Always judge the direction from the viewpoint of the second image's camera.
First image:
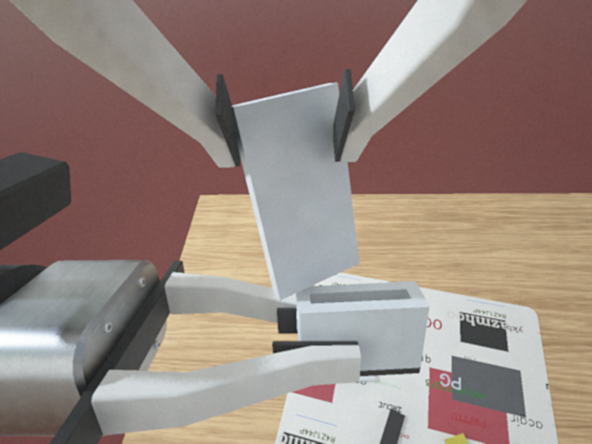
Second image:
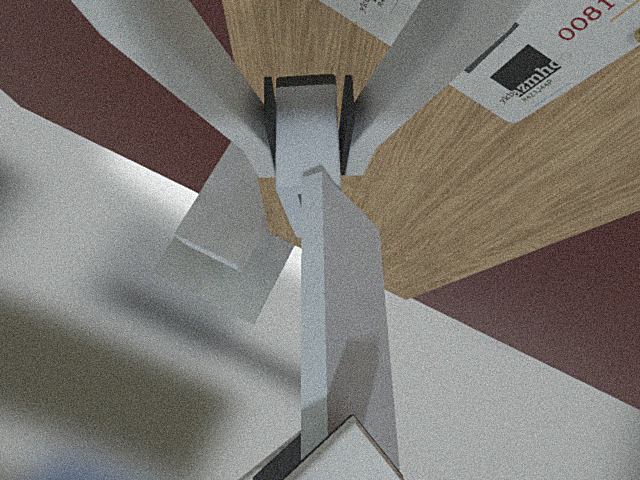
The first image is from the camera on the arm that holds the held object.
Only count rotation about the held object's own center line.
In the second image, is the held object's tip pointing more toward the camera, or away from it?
Away
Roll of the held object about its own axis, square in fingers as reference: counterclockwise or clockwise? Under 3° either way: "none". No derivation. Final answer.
Counterclockwise
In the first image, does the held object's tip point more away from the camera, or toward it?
Away
